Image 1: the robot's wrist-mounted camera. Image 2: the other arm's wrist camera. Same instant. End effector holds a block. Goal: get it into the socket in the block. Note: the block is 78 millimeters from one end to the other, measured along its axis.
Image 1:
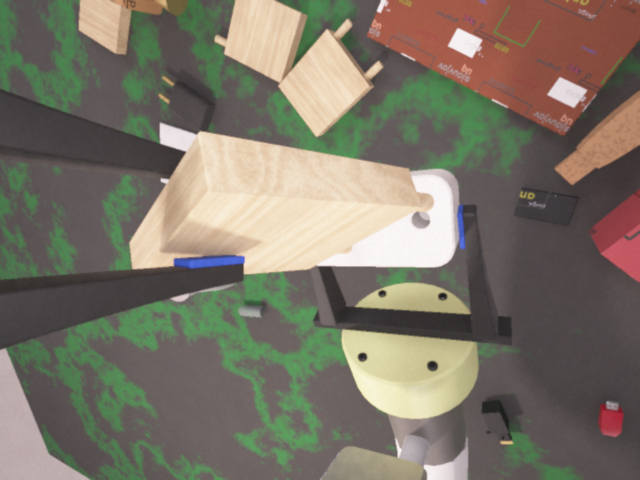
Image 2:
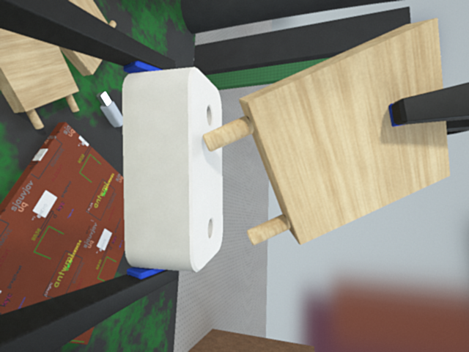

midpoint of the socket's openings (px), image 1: [368, 222]
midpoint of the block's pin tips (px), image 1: [383, 226]
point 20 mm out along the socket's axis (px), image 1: [350, 235]
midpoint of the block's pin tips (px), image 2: [229, 194]
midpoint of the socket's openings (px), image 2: [210, 172]
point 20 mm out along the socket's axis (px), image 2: [267, 172]
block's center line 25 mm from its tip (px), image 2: [294, 165]
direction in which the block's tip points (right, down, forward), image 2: [-0.91, 0.41, -0.03]
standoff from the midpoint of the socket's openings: 6.7 mm
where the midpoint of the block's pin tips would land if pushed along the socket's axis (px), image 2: [210, 194]
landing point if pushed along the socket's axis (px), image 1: [388, 222]
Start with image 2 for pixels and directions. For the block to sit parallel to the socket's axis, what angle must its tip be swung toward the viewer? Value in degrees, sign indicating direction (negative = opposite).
-14
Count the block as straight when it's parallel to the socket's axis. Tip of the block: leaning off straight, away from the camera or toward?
Toward
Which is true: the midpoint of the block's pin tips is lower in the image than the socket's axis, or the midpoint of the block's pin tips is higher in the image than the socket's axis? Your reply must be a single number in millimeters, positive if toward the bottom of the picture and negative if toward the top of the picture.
7.8
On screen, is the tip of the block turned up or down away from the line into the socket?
down
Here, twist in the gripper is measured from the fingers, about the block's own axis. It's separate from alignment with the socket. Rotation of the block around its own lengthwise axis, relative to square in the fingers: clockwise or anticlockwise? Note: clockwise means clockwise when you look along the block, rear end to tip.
anticlockwise
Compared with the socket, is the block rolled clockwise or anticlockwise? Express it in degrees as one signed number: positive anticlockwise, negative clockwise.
24
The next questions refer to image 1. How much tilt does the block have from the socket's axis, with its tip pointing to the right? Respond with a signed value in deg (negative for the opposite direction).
26
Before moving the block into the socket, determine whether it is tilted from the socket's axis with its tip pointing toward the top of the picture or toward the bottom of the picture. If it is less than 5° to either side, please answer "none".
down
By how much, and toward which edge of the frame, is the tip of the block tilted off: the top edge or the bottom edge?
10° toward the bottom edge
